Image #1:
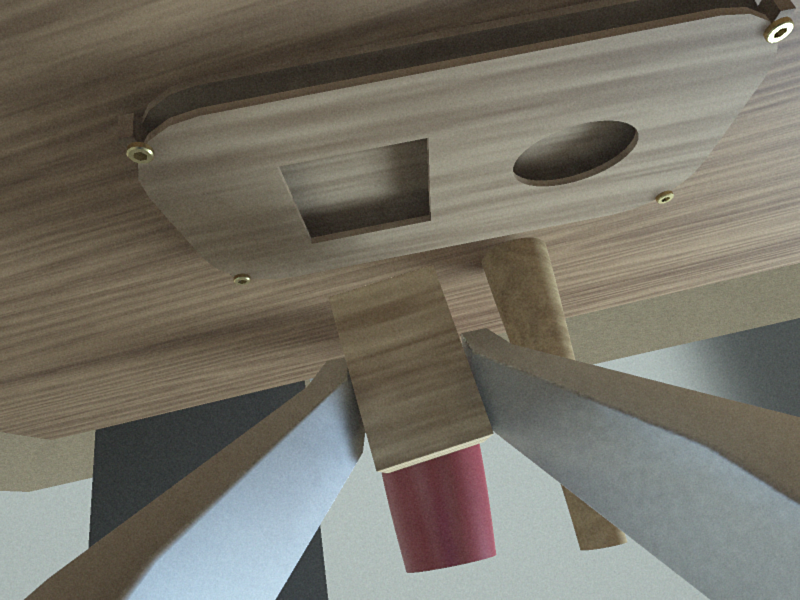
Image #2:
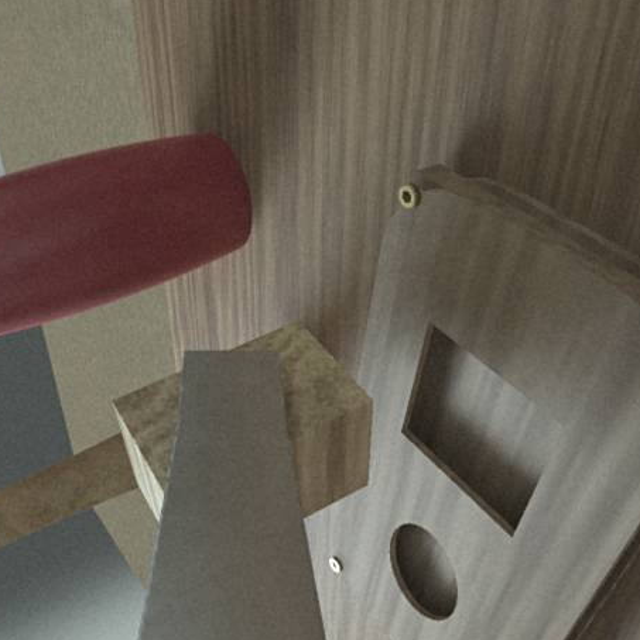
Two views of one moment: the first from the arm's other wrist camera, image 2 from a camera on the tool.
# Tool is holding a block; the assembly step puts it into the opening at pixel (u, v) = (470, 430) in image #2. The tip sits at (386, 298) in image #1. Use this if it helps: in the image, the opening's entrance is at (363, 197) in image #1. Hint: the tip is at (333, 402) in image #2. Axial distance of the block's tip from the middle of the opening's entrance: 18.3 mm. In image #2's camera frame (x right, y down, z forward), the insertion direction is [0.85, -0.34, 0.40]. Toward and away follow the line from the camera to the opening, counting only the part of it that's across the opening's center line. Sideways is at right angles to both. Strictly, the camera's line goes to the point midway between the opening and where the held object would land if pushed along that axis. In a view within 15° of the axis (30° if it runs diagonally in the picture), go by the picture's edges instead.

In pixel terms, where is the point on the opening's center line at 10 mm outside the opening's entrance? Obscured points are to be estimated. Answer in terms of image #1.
(369, 232)

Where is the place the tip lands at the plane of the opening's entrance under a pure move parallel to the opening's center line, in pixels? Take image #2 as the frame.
(400, 371)

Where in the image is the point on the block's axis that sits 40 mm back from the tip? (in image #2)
(156, 487)

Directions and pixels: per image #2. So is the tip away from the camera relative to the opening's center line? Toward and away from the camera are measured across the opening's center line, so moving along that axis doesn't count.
Yes

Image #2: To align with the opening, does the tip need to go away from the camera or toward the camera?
Toward

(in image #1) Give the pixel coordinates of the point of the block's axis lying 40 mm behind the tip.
(434, 450)

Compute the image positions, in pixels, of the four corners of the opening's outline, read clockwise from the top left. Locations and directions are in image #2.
(428, 321), (564, 426), (512, 537), (400, 432)

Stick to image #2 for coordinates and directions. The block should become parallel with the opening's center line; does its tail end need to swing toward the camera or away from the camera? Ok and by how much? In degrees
Toward, 8°

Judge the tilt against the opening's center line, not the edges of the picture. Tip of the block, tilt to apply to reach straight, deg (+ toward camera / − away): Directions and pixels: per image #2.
-8°

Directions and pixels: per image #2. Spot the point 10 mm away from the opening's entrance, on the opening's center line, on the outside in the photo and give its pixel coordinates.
(433, 450)

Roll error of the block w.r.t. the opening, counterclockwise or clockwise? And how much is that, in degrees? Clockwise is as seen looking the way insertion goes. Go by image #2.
Counterclockwise, 1°

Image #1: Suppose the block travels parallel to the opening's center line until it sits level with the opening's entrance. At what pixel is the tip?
(375, 239)
